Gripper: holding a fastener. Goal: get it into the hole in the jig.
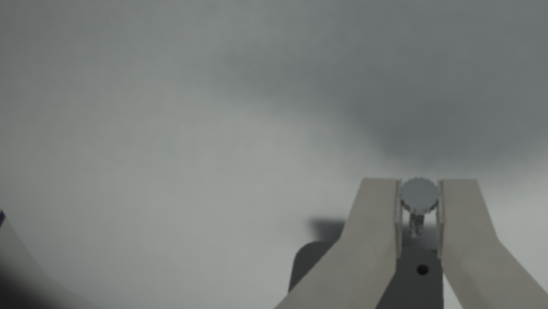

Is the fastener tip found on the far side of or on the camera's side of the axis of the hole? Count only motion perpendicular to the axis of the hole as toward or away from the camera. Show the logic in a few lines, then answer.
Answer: Leading end at (415, 232), hole at (422, 269)
Gap along the axis ≈ 36.5 mm
Pushed straight in, it lands at (413, 276)
Its miss has a component of 7.3 px towards the camera
Scale that way ≈ 2.45 px/mm
Offset = 7.3 / 2.45 = 3.0 mm
=> camera's side

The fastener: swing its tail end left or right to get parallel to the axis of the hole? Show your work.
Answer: Leading end at (415, 232)
20 mm back along its center line: (419, 195)
If it were straight, that would be at (416, 195)
The difference has a component of 3.1 px right
At about 4.1 px/mm, that's 3.1 / 4.1 = 0.8 mm
Its tail end leans asin(0.8 / 20) = 2° that way, so its leading end points left
=> left

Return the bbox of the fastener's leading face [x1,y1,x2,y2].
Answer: [408, 226, 422, 238]

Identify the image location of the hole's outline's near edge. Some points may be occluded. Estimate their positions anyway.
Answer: (422, 275)

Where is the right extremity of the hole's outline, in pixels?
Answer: (428, 270)

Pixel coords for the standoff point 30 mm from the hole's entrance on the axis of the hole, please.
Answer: (425, 234)
